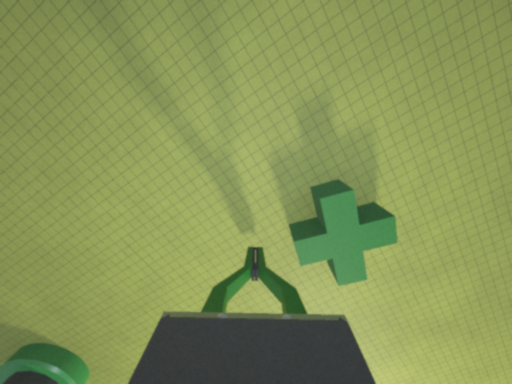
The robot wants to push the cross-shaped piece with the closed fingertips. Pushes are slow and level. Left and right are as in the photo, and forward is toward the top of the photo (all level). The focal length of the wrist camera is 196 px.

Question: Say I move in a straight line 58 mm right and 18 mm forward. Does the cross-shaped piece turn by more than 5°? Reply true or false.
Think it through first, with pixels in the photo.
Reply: The push goes from (255, 251) to (321, 234).
In the photo, it goes mostly right.
The center of mass is at (338, 232).
The push's line passes through the center of mass.
Pushing right, through the center of mass, slides it with almost no turn.
Answer: false

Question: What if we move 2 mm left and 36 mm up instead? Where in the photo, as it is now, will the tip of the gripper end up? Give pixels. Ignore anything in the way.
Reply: (252, 282)

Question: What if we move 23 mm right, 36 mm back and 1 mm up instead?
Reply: (279, 284)

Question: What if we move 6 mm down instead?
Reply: (255, 247)

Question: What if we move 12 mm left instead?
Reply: (241, 251)

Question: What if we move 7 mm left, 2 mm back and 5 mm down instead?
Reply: (247, 250)

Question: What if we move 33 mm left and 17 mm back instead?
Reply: (220, 267)
